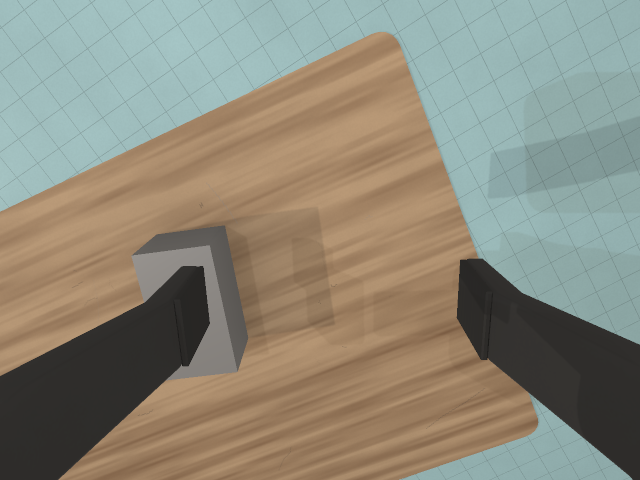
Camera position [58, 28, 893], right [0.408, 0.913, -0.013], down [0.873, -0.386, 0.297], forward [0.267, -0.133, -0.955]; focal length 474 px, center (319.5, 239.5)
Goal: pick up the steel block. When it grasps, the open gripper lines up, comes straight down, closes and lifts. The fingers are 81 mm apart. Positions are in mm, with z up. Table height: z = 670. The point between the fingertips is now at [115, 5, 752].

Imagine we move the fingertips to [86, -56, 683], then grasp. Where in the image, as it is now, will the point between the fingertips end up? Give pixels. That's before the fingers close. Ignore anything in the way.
[184, 227]

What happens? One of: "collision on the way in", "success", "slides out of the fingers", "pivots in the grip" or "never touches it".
success
